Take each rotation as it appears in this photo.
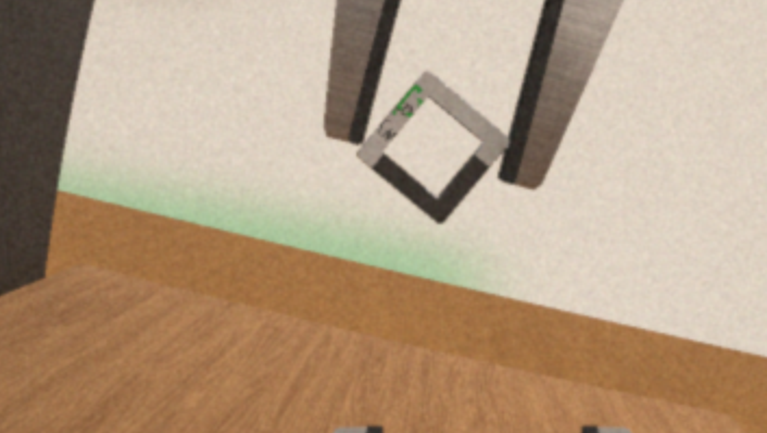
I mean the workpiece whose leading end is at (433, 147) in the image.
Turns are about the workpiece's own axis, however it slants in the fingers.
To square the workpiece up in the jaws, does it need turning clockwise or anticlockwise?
anticlockwise
